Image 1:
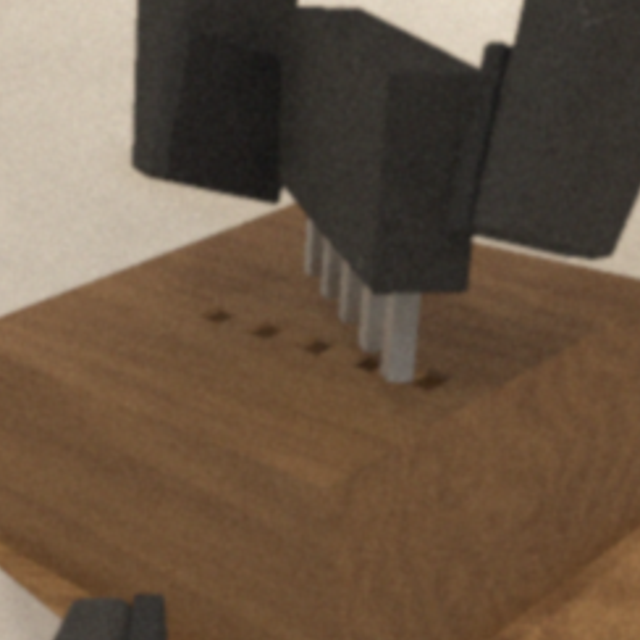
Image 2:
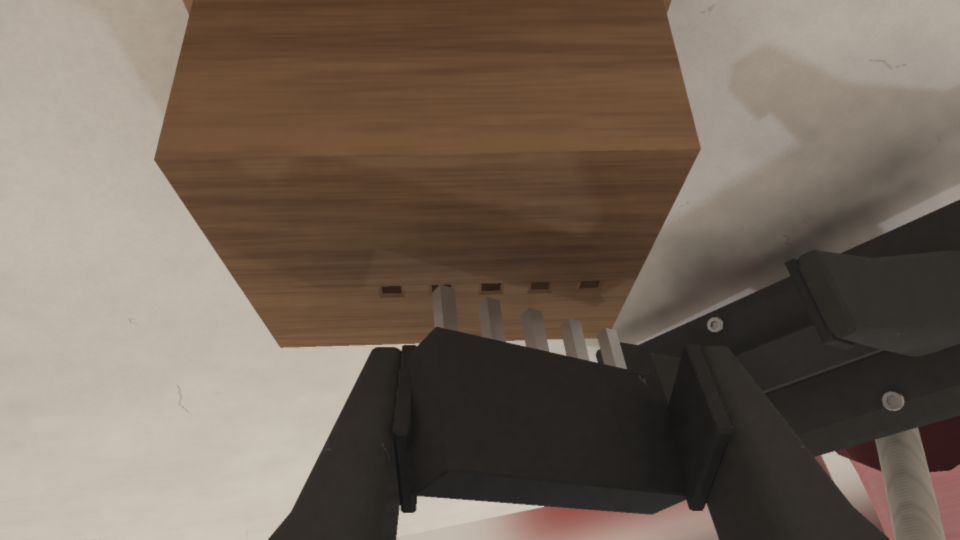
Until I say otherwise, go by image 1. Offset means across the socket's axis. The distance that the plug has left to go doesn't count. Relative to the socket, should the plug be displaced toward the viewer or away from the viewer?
Away from the viewer
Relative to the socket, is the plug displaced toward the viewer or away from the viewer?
Toward the viewer
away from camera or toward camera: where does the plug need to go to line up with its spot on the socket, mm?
away from camera, 4.5 mm
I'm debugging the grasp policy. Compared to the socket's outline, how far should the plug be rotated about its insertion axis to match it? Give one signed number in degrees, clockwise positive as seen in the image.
-32°
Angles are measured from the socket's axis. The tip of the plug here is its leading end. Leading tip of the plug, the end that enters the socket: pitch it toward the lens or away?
Away
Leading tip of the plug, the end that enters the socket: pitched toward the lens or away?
Toward the lens
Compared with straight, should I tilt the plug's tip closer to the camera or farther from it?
Farther from the camera.
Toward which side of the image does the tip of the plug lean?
Left
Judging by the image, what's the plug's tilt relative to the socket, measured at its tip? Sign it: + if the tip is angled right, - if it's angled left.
-9°
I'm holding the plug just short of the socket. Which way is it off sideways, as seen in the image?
Right.
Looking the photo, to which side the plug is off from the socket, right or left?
Right
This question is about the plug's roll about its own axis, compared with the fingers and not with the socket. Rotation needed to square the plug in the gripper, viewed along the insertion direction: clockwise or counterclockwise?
Counterclockwise
